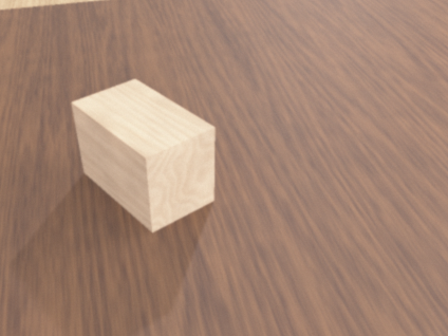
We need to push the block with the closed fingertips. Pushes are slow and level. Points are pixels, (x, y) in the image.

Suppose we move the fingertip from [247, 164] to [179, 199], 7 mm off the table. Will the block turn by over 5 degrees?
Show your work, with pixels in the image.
In the image, it goes mostly left.
The center of mass is at [143, 152]. Projected to the push's height, it's at [145, 178].
The push's line passes below the center of mass.
Pushing left, below the center of mass, turns it clockwise.
Answer: Yes.
